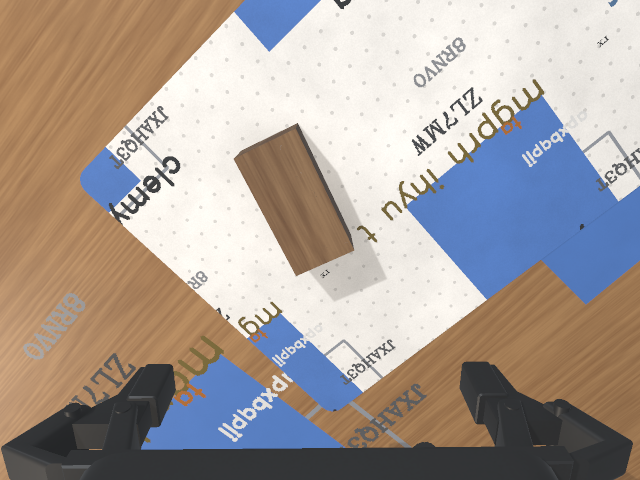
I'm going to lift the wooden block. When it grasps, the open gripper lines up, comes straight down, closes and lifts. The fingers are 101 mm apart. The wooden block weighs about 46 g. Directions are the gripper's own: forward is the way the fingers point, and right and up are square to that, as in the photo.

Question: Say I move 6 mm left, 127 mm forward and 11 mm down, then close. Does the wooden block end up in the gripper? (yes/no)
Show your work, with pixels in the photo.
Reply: Open fingertips: (223, 268) and (389, 267)
Their height above the table: 9 mm
Way in: clear.
The fingers overlap it by 20 mm from their tips.
They meet a corner or a slope.
That's too steep for friction to hold.
Answer: no

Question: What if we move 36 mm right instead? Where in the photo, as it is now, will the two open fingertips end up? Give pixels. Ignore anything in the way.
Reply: (276, 377) and (561, 374)

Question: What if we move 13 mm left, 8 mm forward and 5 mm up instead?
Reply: (143, 354) and (419, 352)

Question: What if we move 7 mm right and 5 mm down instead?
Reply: (196, 389) and (479, 387)

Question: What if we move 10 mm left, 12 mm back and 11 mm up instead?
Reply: (131, 371) and (443, 369)
